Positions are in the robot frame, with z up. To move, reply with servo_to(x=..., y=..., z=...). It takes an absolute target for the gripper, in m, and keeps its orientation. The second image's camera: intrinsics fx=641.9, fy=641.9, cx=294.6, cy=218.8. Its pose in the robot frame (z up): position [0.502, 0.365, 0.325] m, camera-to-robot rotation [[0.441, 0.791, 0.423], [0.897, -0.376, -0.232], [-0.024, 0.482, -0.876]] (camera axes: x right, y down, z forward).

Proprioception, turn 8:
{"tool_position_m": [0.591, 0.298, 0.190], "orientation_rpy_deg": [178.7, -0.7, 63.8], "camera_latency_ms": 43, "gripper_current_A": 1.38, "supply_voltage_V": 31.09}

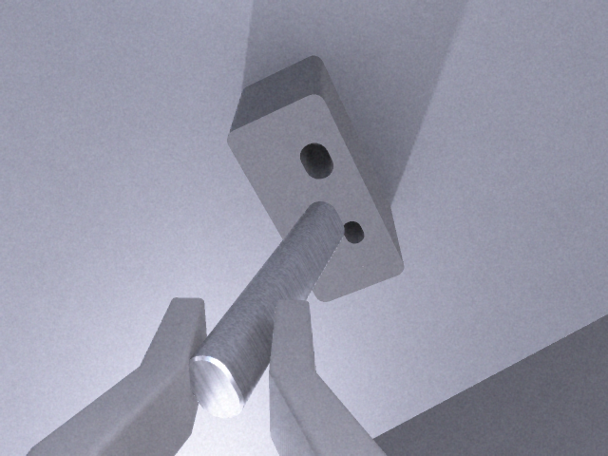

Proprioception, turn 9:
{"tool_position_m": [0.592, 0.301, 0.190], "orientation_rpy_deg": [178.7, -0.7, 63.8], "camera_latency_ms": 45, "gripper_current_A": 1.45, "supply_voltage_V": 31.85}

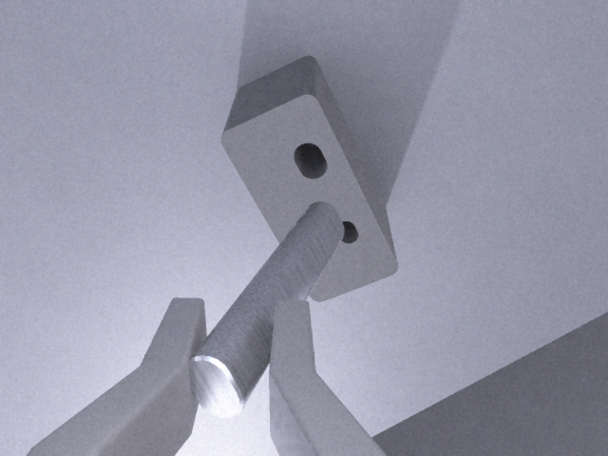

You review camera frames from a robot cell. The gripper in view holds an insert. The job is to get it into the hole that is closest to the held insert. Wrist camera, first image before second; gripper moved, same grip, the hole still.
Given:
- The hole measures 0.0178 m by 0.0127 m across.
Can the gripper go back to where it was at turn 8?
servo_to(x=0.591, y=0.298, z=0.190)
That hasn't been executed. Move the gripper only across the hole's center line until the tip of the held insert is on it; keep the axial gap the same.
servo_to(x=0.589, y=0.296, z=0.190)
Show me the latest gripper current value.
1.45 A
